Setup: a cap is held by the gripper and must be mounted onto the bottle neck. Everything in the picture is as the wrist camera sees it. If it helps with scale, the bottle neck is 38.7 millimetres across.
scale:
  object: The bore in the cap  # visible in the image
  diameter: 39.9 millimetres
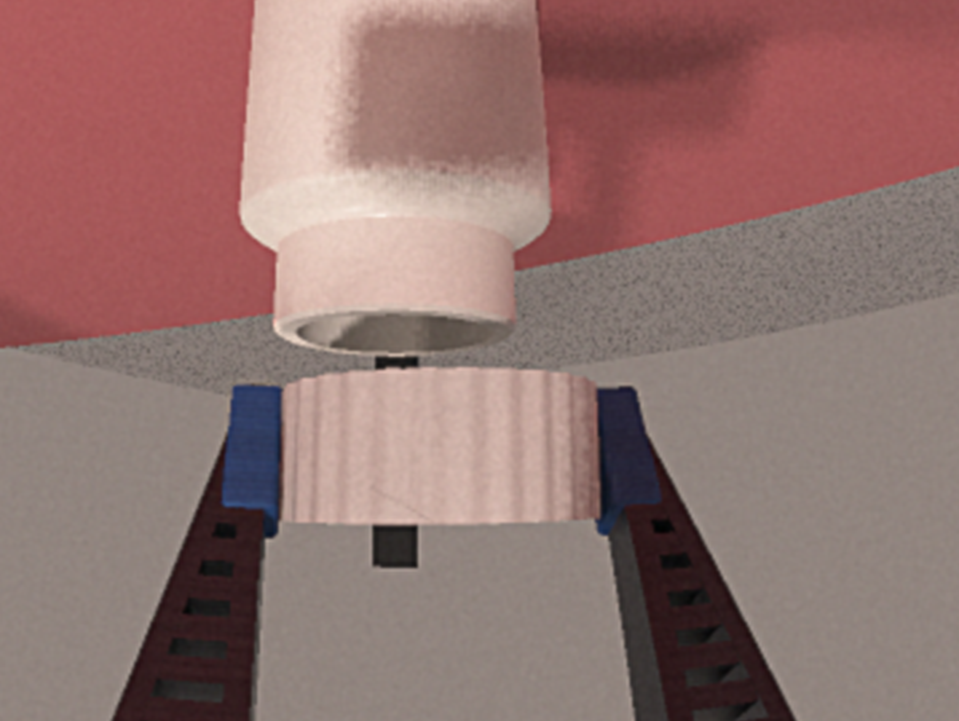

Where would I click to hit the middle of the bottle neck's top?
[394, 335]
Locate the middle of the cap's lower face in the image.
[439, 392]
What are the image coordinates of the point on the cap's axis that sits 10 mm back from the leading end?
[439, 460]
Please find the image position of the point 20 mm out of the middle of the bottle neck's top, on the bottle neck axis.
[393, 459]
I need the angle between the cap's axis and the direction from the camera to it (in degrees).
82
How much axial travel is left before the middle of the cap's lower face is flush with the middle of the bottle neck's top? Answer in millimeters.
11.0 mm
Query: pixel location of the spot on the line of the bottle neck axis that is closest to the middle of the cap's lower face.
[394, 403]
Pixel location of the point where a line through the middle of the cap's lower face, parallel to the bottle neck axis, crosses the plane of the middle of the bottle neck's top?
[439, 319]
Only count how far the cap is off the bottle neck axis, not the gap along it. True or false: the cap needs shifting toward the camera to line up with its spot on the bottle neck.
False
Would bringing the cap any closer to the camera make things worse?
Yes
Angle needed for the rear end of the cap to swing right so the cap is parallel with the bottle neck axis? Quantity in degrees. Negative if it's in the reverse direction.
0
